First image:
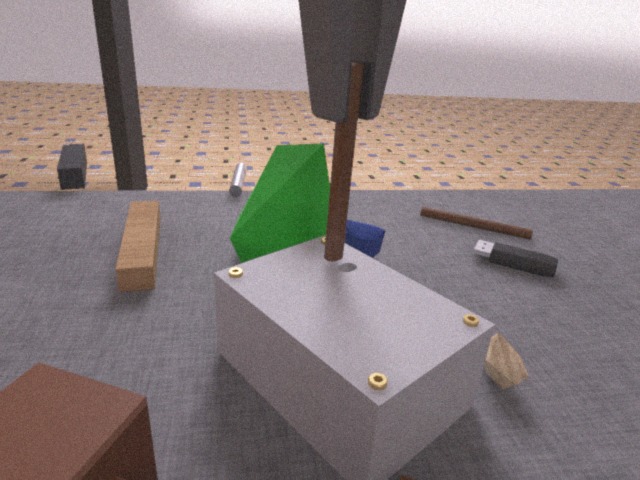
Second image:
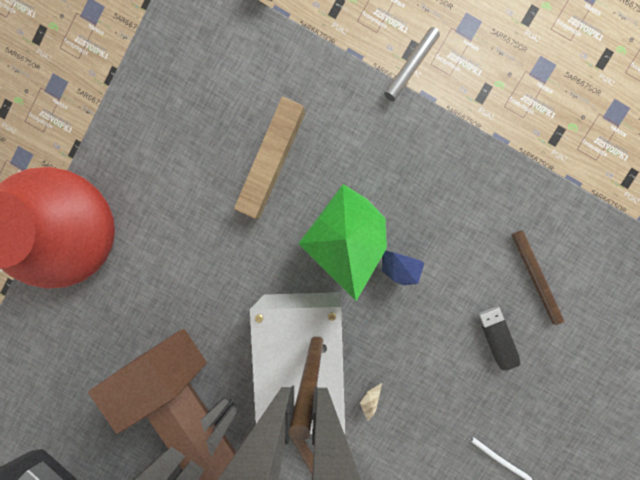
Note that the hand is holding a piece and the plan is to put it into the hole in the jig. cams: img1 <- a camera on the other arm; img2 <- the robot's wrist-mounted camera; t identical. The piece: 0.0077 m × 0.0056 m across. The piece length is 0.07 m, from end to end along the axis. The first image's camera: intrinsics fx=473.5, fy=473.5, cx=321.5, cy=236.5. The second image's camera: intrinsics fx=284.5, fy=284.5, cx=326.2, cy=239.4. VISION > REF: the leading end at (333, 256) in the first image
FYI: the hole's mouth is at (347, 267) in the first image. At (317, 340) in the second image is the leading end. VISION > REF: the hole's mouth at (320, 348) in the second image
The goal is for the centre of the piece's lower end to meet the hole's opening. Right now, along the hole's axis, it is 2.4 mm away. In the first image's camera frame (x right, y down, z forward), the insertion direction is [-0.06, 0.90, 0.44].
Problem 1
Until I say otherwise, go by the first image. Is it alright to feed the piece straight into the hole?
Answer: Not yet. Swing the piece's rear end 3.1° away from the camera, pivoting on its leading end. Twist it 3.1° counterclockwise, as seen from its rear end. Move the piece 5 mm right and 3 mm towards the camera. Then slide it straight in.
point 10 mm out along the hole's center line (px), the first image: (349, 243)
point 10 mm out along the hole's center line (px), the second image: (319, 356)
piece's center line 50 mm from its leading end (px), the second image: (306, 396)
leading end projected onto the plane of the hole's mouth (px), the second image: (317, 339)
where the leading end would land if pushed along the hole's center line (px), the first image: (333, 262)
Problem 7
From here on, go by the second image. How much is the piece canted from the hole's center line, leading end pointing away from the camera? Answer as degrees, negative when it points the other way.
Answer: -2.9
